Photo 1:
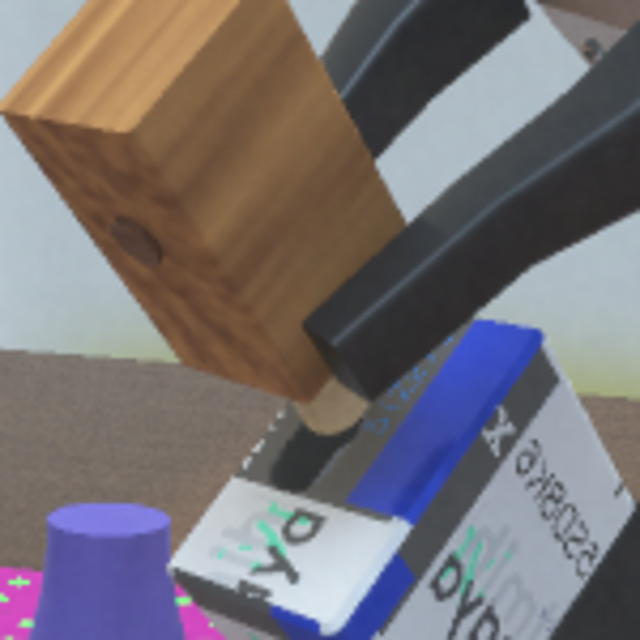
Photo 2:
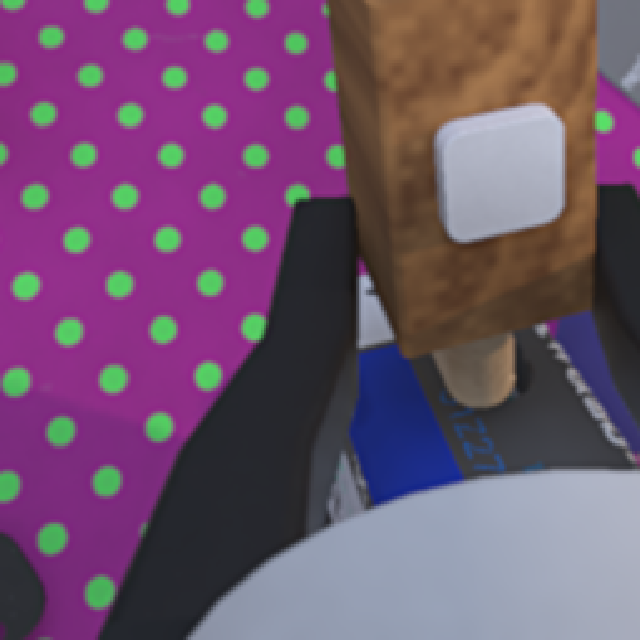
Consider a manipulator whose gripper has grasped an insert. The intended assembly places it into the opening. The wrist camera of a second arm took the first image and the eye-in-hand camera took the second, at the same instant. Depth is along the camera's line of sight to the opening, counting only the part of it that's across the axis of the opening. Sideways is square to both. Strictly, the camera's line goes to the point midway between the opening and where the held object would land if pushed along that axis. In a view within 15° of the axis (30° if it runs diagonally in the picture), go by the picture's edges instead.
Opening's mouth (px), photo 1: (316, 445)
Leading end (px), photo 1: (351, 391)
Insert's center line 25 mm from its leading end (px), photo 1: (282, 282)
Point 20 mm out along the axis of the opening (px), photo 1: (258, 362)
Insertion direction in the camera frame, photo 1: [0.49, 0.55, 0.67]
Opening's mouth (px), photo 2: (488, 357)
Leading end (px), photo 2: (471, 367)
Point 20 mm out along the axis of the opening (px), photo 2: (488, 260)
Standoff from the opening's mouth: 6.2 mm
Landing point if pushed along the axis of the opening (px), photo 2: (471, 396)
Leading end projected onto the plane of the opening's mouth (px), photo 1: (368, 416)
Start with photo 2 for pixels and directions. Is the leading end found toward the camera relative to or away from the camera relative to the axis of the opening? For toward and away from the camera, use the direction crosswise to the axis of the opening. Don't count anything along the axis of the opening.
Toward
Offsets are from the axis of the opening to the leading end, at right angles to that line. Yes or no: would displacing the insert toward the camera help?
No
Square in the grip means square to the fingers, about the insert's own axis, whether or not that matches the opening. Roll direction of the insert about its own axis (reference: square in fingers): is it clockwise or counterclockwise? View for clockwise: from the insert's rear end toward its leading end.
Counterclockwise
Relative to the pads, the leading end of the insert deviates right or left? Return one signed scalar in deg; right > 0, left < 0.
2
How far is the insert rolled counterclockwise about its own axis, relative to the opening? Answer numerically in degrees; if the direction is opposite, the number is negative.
-2
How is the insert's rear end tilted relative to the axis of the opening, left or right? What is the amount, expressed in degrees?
Left, 2°
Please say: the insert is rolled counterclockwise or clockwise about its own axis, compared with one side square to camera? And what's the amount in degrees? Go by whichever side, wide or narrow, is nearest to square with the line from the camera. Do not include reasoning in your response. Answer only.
Counterclockwise, 18°
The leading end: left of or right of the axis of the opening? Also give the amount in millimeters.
Left, 2.7 mm
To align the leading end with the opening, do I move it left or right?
Right
